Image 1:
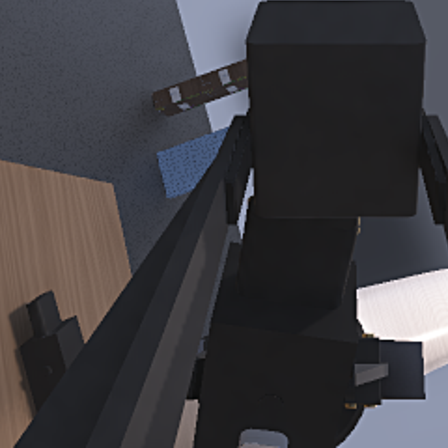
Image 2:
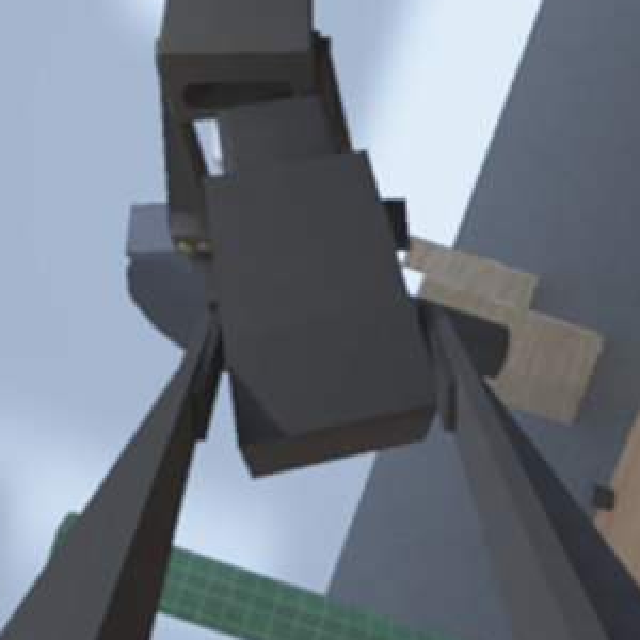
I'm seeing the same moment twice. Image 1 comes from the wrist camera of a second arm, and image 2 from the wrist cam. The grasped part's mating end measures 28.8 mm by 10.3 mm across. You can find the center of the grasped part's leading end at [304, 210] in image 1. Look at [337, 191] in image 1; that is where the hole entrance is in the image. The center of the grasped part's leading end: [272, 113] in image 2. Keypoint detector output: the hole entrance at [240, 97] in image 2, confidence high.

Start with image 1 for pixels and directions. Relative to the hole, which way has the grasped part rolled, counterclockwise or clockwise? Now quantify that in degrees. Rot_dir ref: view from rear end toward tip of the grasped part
counterclockwise, 1 degree
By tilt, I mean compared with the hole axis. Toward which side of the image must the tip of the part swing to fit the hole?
Left
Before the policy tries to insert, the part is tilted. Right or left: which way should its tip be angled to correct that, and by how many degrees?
Left, 10 degrees
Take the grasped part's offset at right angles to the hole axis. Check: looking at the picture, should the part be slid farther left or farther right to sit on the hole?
Farther right
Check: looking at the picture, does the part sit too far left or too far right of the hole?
Too far left
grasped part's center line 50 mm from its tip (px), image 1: [276, 355]
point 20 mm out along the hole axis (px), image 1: [337, 255]
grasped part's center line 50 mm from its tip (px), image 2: [308, 288]
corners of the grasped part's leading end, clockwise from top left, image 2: [216, 109], [324, 92], [324, 116], [221, 133]
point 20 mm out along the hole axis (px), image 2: [237, 159]
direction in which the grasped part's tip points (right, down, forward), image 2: [-0.21, -0.81, 0.55]
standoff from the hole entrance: 6.3 mm
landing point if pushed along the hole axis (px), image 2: [272, 94]
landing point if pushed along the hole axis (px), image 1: [303, 189]
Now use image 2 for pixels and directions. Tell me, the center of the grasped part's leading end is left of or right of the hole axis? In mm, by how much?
right, 8.3 mm
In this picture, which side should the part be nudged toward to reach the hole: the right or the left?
It should be nudged toward the left.
